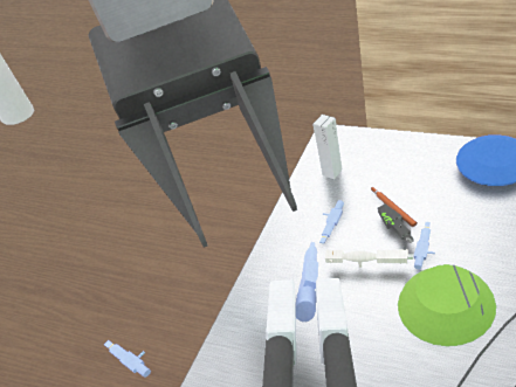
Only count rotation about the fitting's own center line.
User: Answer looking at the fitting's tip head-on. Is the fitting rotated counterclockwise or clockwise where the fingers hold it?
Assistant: counterclockwise

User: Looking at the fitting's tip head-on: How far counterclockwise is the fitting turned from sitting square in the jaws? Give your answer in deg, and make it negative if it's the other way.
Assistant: 19

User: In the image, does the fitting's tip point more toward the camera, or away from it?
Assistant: away

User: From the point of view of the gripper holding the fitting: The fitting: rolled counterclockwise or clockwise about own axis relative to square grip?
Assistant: clockwise
